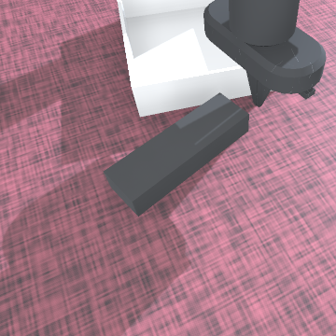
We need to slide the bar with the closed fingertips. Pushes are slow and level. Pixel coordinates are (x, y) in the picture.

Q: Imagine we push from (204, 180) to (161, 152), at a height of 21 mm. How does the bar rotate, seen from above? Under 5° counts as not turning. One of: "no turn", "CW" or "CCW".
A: CW

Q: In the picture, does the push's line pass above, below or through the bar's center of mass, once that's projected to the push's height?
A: Below it
